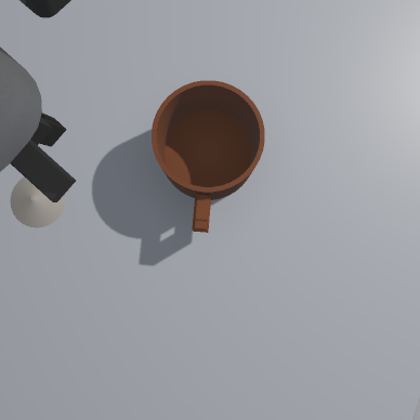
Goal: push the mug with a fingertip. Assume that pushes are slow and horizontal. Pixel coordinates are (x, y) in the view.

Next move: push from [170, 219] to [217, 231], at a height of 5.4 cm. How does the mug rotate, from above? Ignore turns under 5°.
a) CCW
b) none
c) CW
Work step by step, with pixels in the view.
In the view, it goes mostly right.
The center of mass is at [207, 153]. Projected to the push's height, it's at [207, 148].
The push's line passes below the center of mass.
Pushing right, below the center of mass, turns it counterclockwise.
Answer: a
